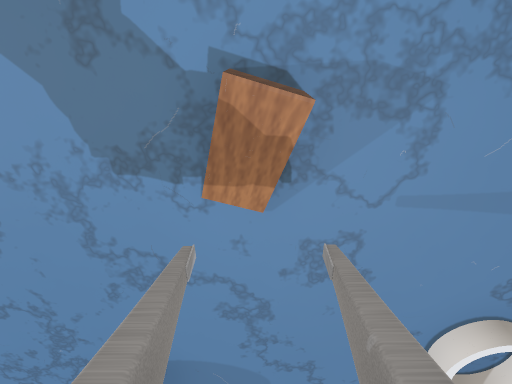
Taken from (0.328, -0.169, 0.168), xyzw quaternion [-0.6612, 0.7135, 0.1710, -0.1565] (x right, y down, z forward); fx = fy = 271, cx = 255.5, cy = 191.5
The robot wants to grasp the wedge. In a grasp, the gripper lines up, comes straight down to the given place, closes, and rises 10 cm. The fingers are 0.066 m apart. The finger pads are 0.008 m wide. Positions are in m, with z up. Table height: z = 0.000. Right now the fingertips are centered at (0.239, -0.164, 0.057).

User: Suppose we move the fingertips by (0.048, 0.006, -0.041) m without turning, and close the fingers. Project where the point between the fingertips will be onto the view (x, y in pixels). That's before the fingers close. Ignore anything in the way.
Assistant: (242, 138)

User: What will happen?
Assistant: It's held firmly, and lifts cleanly.

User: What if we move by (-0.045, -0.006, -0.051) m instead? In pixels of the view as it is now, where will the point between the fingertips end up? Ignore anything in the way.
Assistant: (270, 253)
